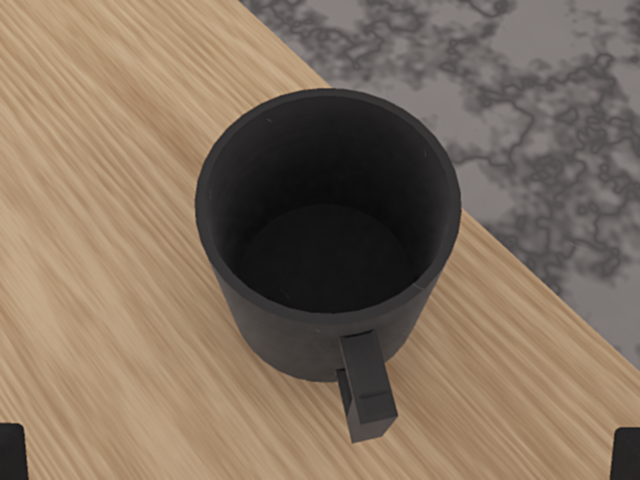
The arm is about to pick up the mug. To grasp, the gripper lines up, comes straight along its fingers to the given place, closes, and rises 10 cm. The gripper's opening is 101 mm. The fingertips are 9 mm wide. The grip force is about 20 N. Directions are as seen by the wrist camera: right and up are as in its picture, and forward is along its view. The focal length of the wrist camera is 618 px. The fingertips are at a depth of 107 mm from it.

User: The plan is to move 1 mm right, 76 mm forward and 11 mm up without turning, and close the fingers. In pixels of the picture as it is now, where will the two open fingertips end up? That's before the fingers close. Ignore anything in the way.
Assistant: (151, 327) and (491, 329)

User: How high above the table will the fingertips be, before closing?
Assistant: 89 mm

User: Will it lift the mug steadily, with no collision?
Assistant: No.
